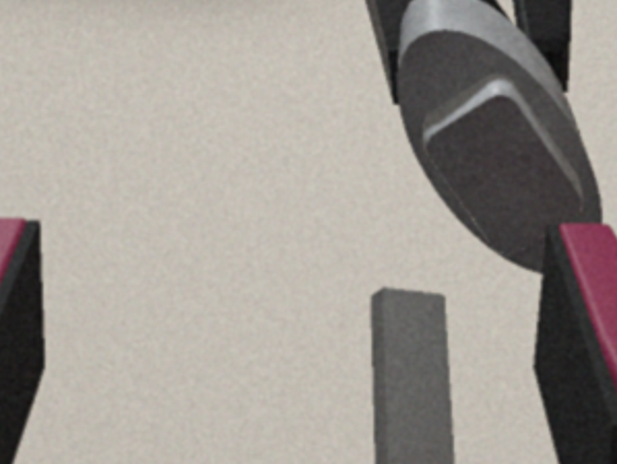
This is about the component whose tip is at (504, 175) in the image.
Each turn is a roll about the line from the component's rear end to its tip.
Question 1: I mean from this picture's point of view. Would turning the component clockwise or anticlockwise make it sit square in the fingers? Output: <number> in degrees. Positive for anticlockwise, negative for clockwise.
-30
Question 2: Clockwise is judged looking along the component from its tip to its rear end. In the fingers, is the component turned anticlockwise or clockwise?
anticlockwise
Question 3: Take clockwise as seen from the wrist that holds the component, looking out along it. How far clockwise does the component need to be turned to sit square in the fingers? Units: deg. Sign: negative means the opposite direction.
-30
